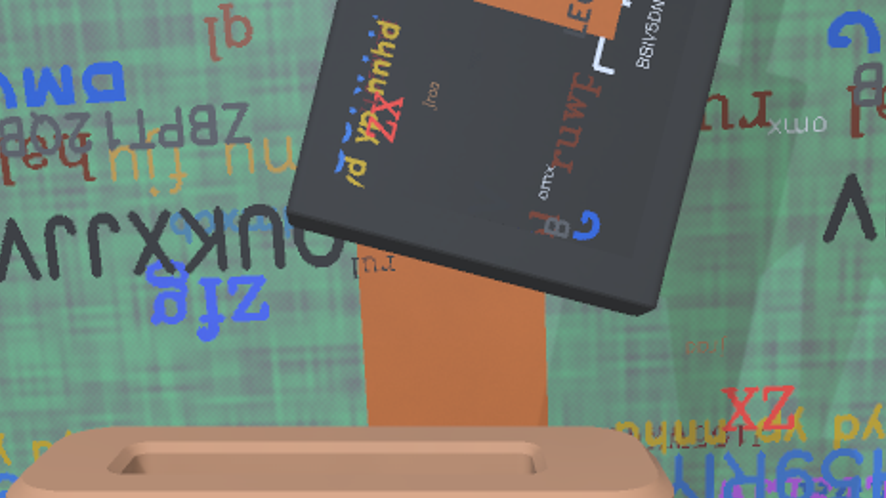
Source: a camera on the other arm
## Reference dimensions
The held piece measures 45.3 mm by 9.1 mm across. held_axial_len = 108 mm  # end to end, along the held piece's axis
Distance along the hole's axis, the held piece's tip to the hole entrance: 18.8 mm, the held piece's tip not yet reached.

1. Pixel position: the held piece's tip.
[469, 267]

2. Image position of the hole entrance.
[330, 457]

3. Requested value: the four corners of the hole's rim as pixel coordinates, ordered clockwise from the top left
[136, 444], [531, 444], [538, 471], [113, 471]

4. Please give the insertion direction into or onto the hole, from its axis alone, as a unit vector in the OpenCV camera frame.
[0.00, 0.94, 0.33]

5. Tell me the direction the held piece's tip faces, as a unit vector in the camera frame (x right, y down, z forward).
[-0.24, 0.97, 0.01]

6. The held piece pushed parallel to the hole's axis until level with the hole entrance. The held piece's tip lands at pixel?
[468, 416]

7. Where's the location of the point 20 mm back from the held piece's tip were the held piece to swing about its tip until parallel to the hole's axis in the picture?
[471, 92]

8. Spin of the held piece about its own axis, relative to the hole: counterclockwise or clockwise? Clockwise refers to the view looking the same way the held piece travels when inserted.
Counterclockwise

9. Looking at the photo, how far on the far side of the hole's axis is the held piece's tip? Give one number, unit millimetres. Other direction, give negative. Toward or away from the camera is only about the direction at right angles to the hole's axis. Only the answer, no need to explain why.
16.2

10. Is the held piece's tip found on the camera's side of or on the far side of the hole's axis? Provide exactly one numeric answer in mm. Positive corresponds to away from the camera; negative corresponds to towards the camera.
16.2

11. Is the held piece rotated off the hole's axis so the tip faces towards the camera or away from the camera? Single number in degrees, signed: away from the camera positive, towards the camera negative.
-17.9

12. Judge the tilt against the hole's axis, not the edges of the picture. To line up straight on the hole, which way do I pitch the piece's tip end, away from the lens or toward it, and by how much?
Away from the lens, 17.9°

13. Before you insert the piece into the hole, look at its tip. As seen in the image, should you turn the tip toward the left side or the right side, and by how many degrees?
The right side, 14.3 degrees

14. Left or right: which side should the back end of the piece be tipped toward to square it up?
Left
